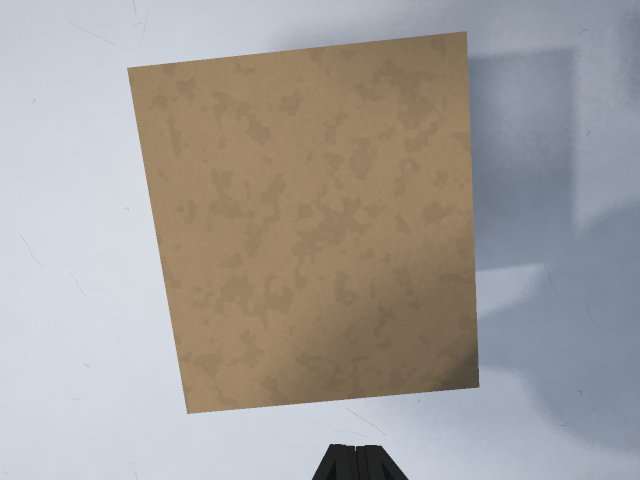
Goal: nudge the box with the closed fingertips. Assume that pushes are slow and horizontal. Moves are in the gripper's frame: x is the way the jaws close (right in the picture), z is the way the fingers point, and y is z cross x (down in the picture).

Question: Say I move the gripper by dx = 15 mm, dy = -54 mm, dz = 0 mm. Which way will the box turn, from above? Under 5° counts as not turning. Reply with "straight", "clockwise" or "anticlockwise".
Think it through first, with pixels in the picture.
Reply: The push goes from (354, 465) to (435, 249).
In the picture, it goes mostly up.
The center of mass is at (317, 211). Projected to the push's height, it's at (316, 224).
The push's line passes right of the center of mass.
Pushing up, right of the center of mass, turns it counterclockwise.
Answer: anticlockwise
